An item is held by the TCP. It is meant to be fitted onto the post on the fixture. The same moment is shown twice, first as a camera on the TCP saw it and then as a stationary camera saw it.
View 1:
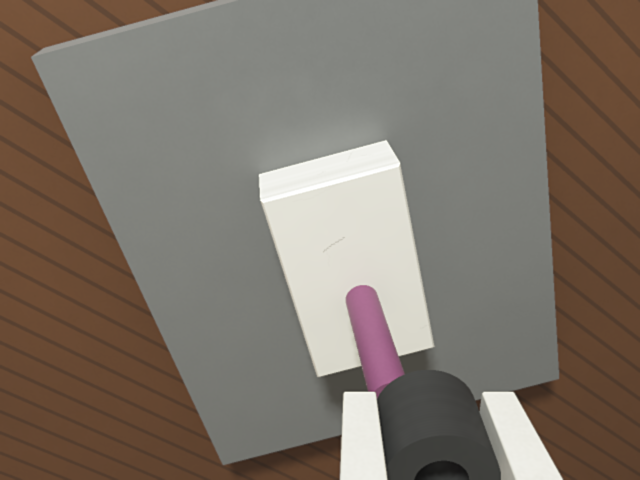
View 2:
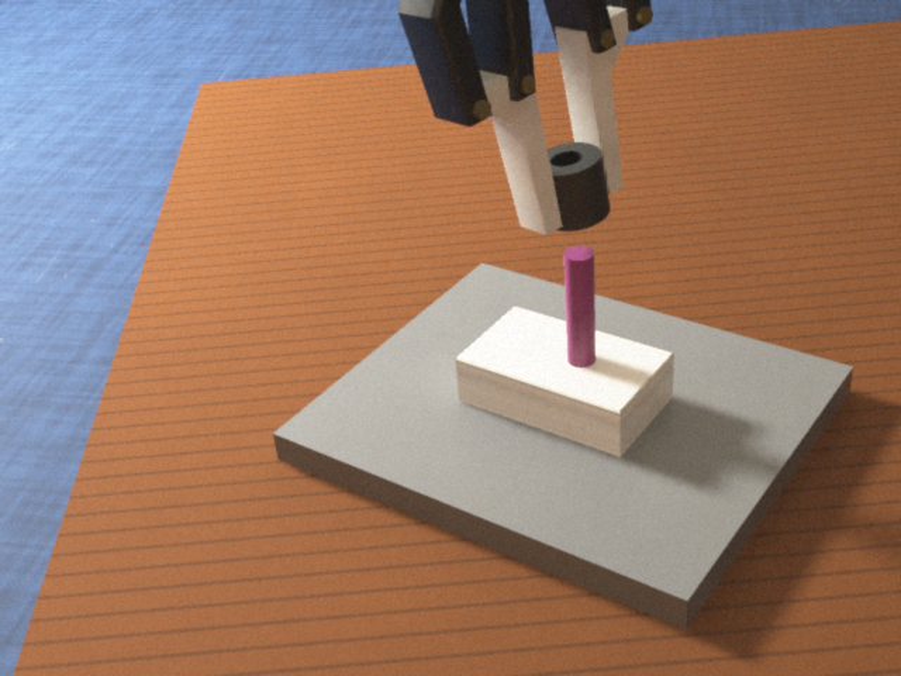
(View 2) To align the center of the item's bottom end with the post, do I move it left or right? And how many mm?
right, 0.4 mm
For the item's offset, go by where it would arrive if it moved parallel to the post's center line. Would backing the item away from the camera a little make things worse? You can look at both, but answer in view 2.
Yes
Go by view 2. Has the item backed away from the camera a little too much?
Yes
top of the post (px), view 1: (391, 398)
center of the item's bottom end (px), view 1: (424, 411)
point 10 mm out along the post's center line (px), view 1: (402, 436)
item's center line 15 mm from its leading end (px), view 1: (439, 472)
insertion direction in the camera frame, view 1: [-0.11, -0.48, 0.87]
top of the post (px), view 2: (579, 253)
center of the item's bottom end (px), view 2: (576, 214)
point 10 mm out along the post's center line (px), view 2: (578, 220)
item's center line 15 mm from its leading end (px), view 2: (567, 165)
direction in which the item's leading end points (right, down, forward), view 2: [0.22, 0.81, 0.54]
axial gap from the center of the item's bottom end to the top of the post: 8.7 mm
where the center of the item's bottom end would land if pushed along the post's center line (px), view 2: (577, 242)
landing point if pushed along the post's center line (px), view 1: (413, 379)
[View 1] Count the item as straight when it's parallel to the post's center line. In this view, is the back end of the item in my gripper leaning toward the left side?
Yes
